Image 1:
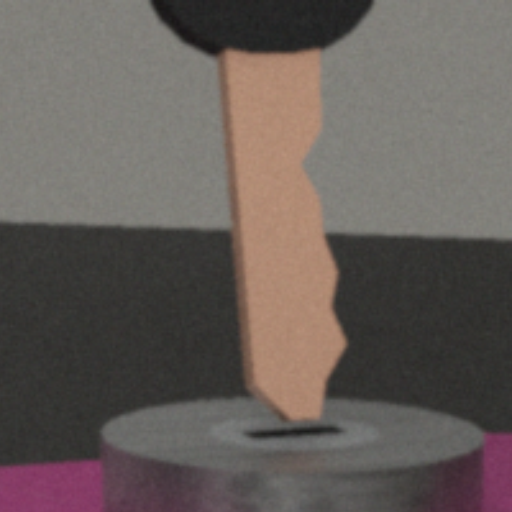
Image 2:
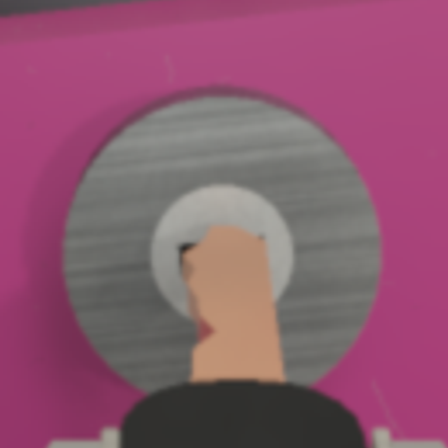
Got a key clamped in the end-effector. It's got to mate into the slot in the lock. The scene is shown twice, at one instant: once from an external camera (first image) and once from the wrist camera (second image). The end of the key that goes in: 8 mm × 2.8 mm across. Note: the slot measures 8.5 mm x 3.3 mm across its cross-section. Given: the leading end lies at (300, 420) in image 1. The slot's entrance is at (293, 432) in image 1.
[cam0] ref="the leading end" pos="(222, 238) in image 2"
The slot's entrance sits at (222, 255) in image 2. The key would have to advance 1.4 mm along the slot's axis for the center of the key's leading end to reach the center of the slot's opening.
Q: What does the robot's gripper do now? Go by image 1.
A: Tilt the key's tail end 5.0° to the right and 14.2° nearer to the camera, pivoting on its leading end. Roll it 6.7° anticlockwise, as seen from its tail end. Move the key 0.6 mm to the left and 1.9 mm further from the camera. Then slide it straight in.
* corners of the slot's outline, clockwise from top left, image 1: (238, 432), (332, 425), (349, 433), (253, 439)
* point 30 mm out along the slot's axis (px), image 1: (293, 52)
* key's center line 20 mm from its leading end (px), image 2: (231, 344)
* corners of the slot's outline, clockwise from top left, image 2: (177, 244), (262, 234), (266, 267), (181, 276)
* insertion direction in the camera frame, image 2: [0.01, -0.09, 1.00]
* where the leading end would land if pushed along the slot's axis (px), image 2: (222, 235)
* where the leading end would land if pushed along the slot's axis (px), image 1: (300, 437)
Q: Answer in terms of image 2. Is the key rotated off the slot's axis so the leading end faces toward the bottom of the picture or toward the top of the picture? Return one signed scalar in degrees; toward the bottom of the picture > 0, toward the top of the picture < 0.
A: -15.0
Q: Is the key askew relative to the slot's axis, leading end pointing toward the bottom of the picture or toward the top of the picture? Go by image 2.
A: up
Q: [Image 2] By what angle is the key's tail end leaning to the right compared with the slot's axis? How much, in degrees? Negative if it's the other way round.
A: 0.7
